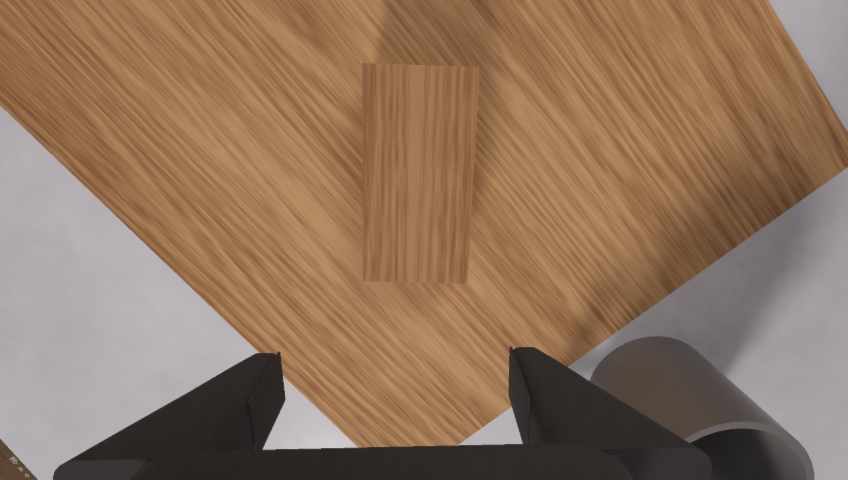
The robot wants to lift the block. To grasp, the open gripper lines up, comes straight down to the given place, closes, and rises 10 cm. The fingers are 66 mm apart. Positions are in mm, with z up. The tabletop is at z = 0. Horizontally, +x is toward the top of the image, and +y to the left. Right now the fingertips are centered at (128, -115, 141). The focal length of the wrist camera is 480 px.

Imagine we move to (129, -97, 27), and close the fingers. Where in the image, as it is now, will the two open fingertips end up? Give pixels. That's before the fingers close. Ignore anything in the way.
(311, 256) and (437, 253)

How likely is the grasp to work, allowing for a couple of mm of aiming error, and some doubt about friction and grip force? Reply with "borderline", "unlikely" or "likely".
unlikely
